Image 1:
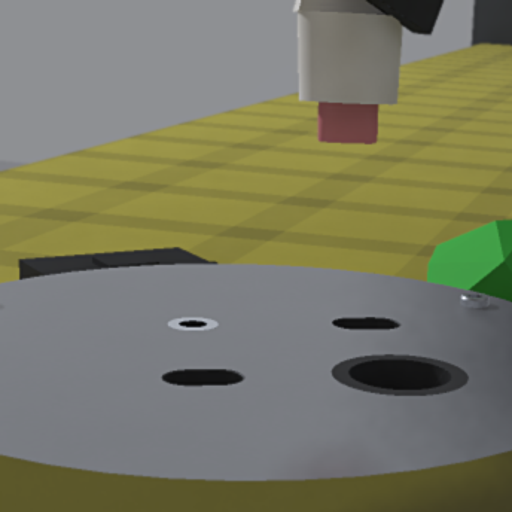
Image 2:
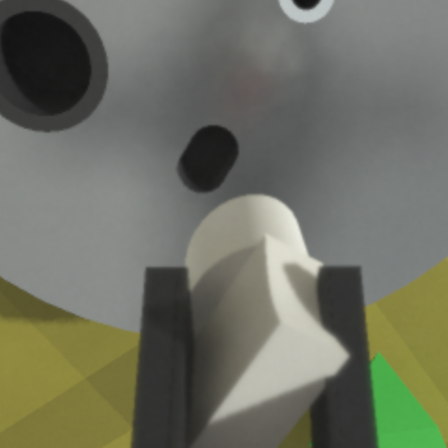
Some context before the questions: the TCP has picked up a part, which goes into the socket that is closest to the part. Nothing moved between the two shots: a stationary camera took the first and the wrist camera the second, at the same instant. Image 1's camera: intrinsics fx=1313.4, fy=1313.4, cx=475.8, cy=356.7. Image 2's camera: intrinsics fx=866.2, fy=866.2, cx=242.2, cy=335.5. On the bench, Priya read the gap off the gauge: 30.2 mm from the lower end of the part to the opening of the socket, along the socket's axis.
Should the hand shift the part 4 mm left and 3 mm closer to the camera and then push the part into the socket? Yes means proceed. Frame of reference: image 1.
No. That move goes the wrong way. Swing the part's rear end 4° closer to the camera, pivoting on its tip. Move the part 4 mm right and 3 mm closer to the camera. Then slide it straight in.
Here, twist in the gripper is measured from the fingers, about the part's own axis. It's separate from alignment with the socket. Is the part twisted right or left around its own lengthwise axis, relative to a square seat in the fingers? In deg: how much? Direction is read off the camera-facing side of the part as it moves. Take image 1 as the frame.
31° left
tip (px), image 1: (347, 142)
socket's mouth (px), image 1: (366, 323)
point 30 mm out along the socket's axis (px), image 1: (374, 147)
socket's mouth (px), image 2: (207, 159)
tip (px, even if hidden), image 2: (239, 229)
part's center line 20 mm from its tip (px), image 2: (249, 310)
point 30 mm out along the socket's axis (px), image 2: (198, 238)
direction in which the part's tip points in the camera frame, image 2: [-0.06, -0.54, 0.84]
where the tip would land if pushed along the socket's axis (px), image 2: (240, 151)
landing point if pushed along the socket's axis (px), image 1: (340, 317)
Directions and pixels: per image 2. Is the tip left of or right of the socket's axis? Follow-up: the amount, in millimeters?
5 mm right
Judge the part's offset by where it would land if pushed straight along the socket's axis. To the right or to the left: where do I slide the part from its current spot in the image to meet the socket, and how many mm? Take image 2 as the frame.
To the left, 5 mm
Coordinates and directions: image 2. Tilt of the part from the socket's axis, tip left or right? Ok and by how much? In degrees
4° left
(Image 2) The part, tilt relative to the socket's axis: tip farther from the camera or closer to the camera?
closer
